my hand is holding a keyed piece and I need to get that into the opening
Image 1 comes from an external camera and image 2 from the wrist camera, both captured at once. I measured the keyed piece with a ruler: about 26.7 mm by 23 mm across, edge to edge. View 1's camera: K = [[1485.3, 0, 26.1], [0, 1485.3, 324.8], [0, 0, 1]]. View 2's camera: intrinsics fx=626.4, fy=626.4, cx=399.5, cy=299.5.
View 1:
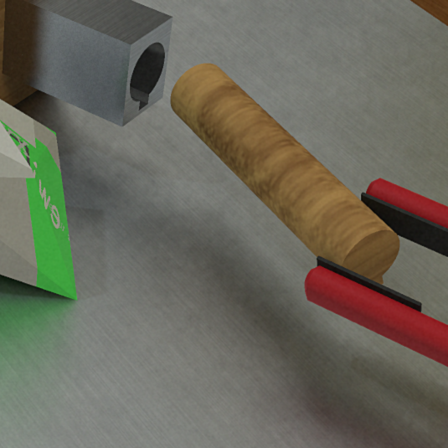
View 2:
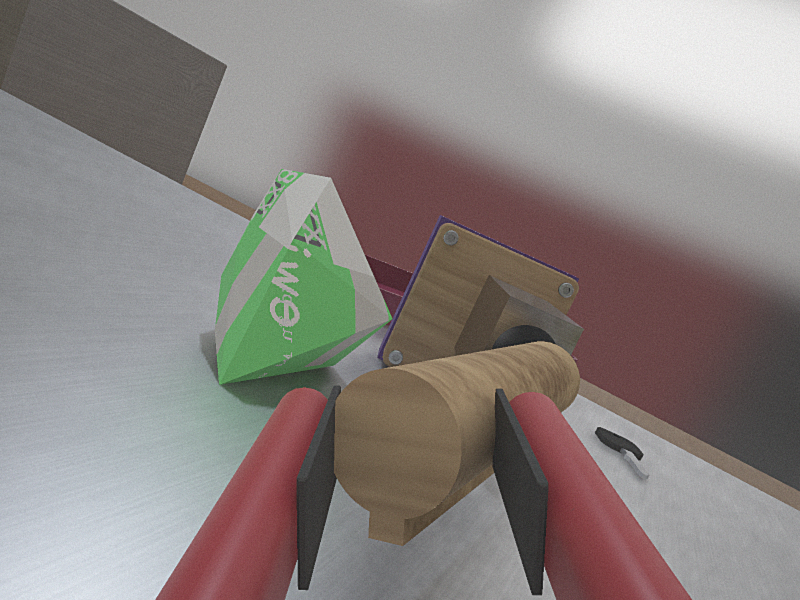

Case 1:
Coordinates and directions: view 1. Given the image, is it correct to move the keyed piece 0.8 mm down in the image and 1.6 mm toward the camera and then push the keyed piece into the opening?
No. Tilt the keyed piece's rear end 15 deg up in the image and 22 deg away from the camera, pivoting on its leading end. Turn it 23 deg clockwise, as seen from its rear end. Then make that move, and slide it straight in.
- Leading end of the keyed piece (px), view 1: (197, 90)
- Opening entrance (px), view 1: (147, 72)
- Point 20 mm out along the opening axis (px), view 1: (192, 91)
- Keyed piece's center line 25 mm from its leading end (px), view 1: (233, 126)
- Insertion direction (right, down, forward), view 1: [-0.79, -0.42, 0.44]
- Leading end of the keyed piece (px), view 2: (541, 378)
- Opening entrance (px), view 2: (524, 358)
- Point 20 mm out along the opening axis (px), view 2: (536, 374)
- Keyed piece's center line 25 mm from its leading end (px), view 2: (521, 387)
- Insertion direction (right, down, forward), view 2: [0.01, -0.16, 0.99]
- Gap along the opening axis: 20.9 mm
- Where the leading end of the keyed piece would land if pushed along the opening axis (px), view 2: (528, 361)
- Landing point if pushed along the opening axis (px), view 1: (150, 70)

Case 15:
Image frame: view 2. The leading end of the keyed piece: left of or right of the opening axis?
Right

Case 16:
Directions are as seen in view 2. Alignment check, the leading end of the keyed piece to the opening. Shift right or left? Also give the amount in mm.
1.6 mm left
